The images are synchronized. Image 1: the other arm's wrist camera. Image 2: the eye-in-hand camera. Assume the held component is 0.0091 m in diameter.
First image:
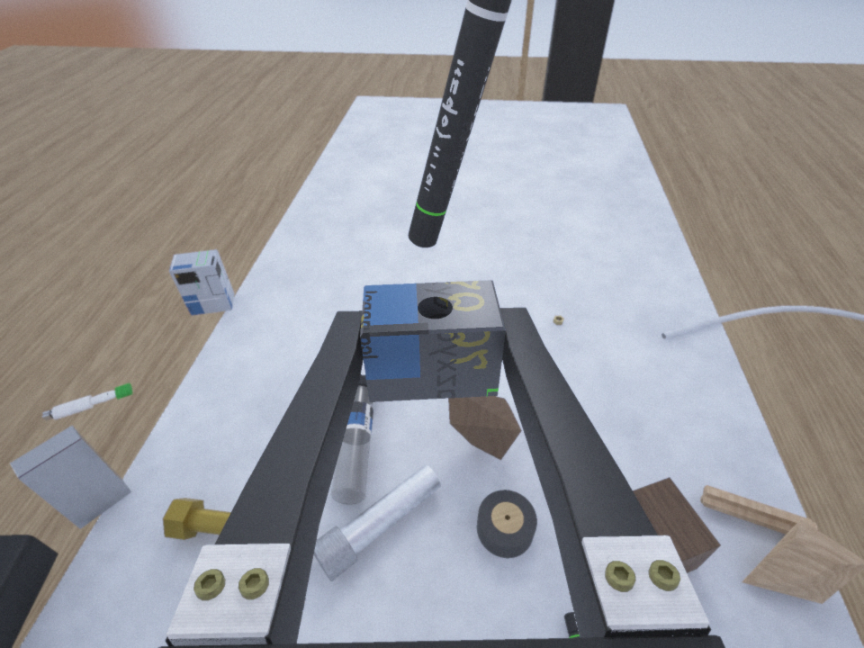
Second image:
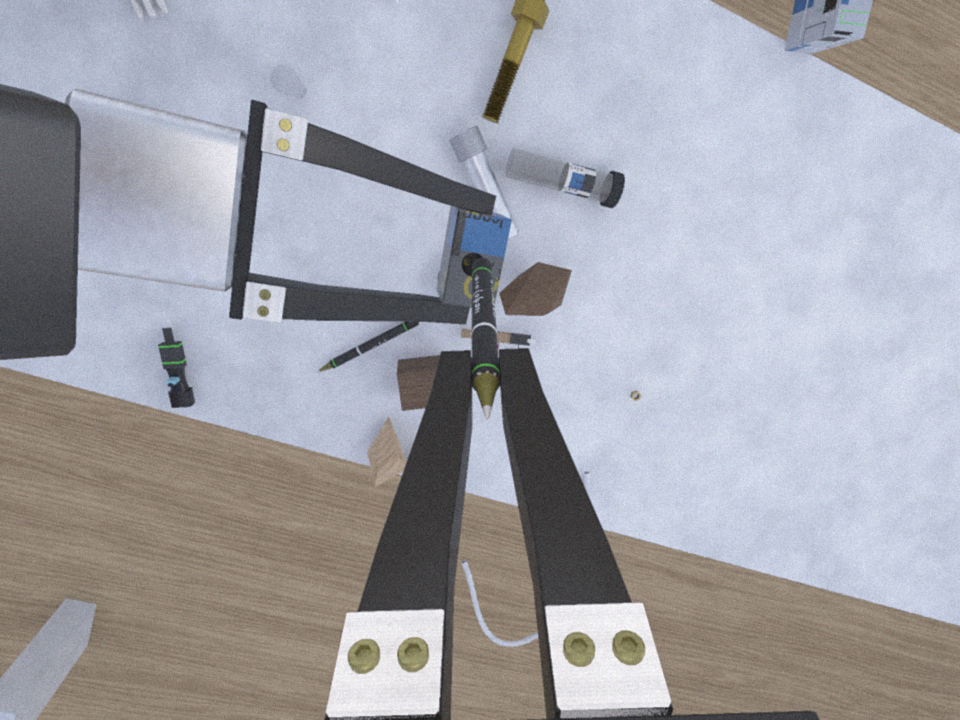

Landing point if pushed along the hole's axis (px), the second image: x=472, y=256

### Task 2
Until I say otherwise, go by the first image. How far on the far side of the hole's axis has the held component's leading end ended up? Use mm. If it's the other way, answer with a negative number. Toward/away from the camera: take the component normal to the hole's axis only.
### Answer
-1.0

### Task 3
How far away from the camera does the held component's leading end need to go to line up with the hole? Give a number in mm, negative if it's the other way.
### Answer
1.0

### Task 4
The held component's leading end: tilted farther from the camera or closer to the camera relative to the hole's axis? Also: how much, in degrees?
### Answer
5.2° farther

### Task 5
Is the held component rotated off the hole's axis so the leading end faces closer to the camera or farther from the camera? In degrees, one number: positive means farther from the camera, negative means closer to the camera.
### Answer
5.2
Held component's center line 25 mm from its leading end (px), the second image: x=482, y=289
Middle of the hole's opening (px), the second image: x=473, y=264
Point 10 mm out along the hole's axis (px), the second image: x=476, y=268

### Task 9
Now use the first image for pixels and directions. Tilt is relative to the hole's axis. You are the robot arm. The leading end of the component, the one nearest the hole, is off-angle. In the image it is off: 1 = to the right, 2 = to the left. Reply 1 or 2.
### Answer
2
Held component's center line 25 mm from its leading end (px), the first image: x=442, y=167
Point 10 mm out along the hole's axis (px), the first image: x=434, y=284
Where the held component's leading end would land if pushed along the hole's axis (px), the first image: x=423, y=309
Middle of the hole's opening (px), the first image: x=435, y=307
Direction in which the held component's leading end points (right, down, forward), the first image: [-0.24, 0.67, 0.71]
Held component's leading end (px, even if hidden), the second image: x=481, y=266
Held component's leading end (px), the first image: x=421, y=240
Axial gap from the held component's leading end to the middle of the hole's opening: 27.6 mm
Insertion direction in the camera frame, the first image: [0.01, 0.75, 0.66]
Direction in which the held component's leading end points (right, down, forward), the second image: [-0.01, -0.54, 0.84]

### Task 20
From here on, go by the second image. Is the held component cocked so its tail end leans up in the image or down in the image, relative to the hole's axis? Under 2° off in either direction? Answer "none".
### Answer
Down
